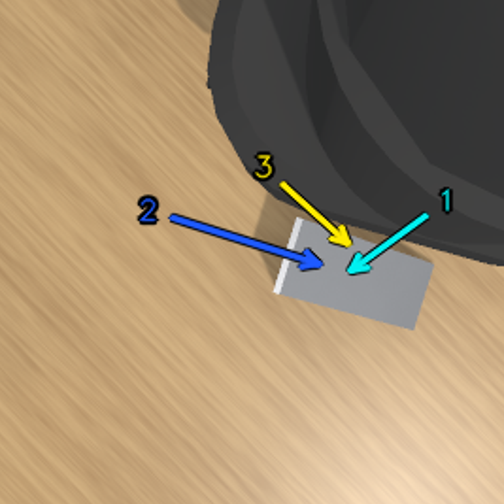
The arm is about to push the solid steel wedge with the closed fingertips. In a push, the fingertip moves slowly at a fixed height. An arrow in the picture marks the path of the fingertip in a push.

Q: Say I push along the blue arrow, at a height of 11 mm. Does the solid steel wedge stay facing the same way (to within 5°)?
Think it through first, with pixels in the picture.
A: The push goes from [172, 217] to [318, 263].
In the picture, it goes mostly right.
The center of mass is at [336, 269].
The push's line passes through the center of mass.
Pushing right, through the center of mass, slides it with almost no turn.
Answer: Yes.
